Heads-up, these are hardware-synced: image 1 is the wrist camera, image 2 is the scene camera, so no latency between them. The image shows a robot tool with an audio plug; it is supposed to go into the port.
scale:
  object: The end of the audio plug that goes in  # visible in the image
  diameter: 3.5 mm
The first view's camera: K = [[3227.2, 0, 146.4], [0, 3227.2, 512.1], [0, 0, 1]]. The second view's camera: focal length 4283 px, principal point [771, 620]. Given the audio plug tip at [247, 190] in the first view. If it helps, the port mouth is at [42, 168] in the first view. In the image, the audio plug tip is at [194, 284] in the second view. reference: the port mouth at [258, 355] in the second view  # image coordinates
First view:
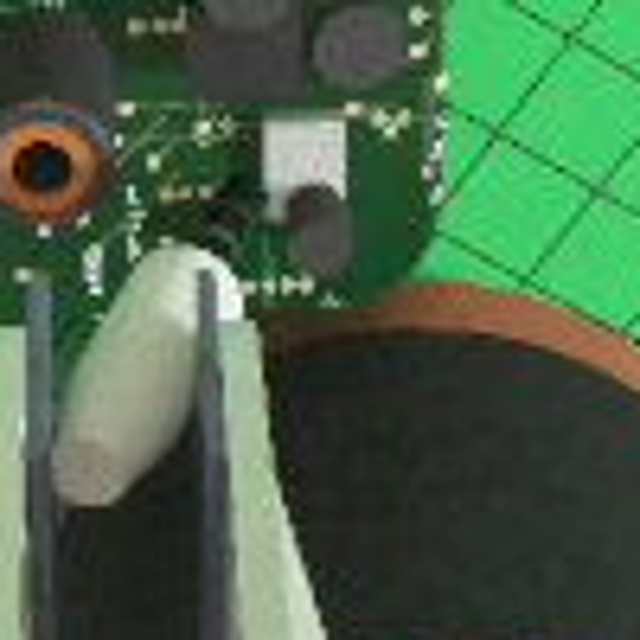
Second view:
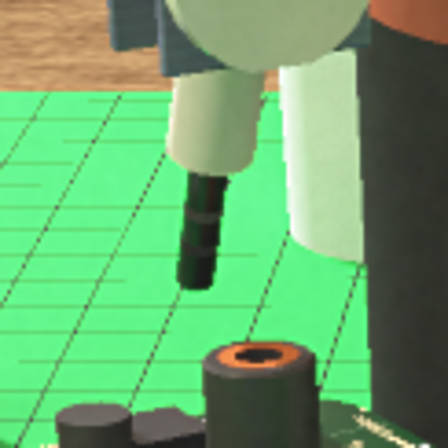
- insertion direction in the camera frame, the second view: [0.01, 0.93, 0.38]
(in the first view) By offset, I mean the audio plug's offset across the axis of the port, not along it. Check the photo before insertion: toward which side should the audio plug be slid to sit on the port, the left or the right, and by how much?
The left, 14.0 mm
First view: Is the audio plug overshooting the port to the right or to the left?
right
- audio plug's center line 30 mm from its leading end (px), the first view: [109, 431]
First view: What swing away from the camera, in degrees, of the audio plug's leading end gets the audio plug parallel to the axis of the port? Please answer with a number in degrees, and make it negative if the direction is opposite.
+1.0
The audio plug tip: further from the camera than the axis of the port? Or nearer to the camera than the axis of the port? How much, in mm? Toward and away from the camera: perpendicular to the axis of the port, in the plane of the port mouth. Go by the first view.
further, 0.9 mm
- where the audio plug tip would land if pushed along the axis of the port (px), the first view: [245, 171]
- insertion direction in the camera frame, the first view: [-0.02, -0.57, 0.82]
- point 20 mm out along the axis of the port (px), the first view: [39, 321]
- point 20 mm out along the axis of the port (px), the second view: [246, 131]
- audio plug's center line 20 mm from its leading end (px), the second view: [218, 92]
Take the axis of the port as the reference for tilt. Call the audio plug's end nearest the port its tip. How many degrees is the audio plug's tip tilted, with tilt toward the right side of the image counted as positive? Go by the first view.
18.7°
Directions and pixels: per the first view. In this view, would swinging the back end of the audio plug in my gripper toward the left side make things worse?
Yes
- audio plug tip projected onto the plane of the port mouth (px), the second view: [195, 312]
